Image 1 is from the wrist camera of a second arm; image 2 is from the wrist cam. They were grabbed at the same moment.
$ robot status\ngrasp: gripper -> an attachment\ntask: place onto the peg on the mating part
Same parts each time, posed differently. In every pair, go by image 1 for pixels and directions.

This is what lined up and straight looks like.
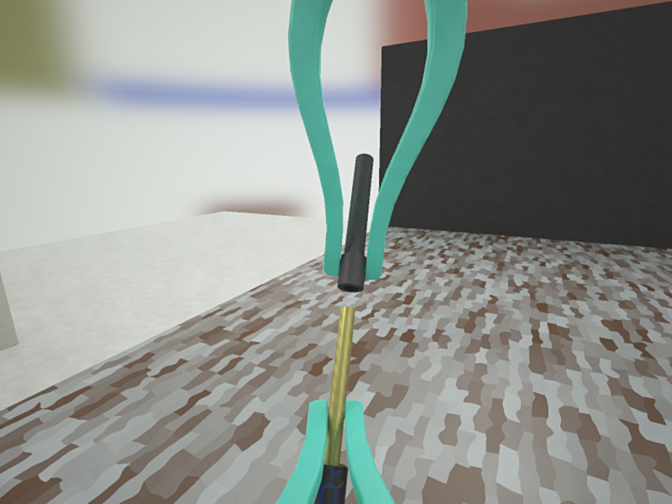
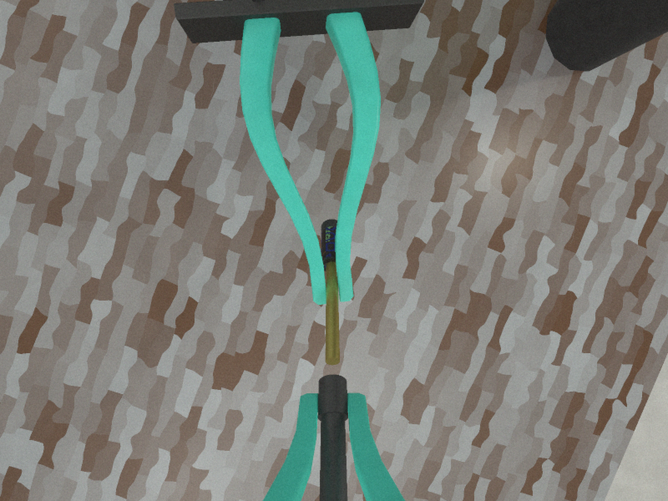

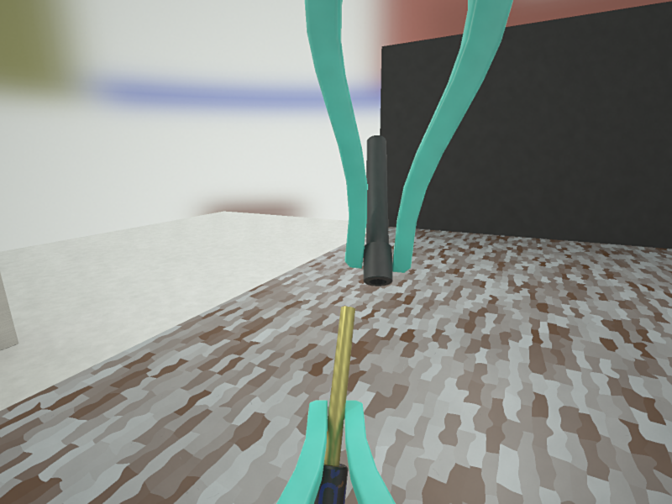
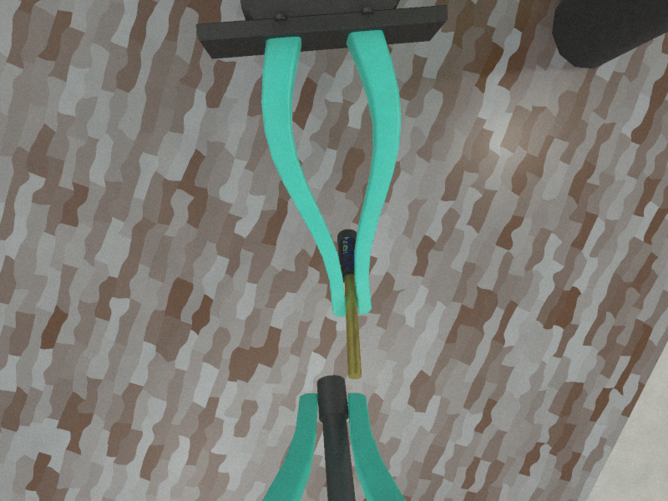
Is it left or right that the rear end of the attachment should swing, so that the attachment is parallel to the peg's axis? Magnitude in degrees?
5° right
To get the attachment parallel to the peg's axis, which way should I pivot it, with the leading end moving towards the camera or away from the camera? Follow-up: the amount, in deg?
0°
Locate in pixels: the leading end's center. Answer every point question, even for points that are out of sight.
(377, 281)
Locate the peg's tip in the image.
(348, 308)
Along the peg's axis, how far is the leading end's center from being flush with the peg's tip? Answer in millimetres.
7.0 mm
